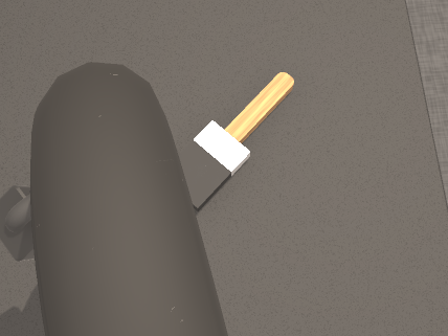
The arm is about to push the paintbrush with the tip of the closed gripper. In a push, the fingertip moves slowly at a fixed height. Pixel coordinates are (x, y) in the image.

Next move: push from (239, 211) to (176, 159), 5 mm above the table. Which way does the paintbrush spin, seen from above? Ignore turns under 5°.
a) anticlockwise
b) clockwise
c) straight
b
